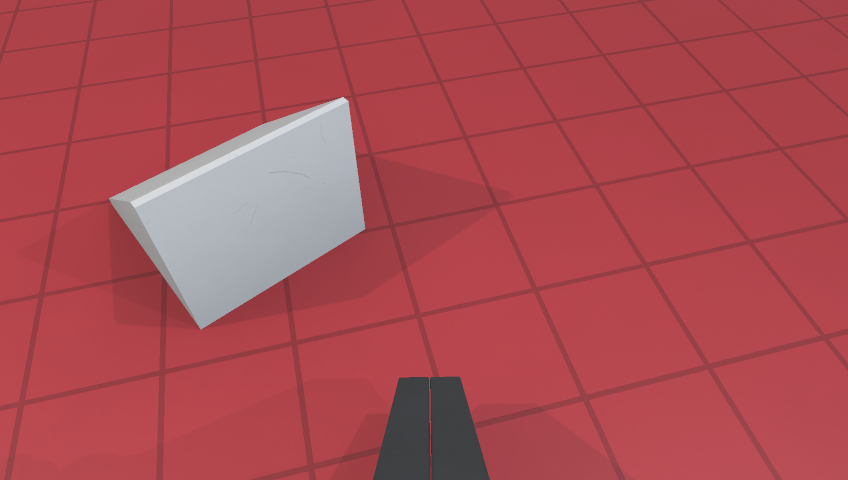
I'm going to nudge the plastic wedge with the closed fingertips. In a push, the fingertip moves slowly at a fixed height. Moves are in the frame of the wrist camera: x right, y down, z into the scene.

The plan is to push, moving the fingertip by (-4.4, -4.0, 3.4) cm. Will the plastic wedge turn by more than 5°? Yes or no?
No

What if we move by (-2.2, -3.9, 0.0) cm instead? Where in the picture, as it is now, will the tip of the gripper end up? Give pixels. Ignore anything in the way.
(315, 216)

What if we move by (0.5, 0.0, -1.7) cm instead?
(461, 445)

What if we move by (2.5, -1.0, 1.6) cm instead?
(543, 350)

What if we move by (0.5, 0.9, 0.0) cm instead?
(454, 462)

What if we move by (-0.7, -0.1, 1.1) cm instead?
(394, 395)
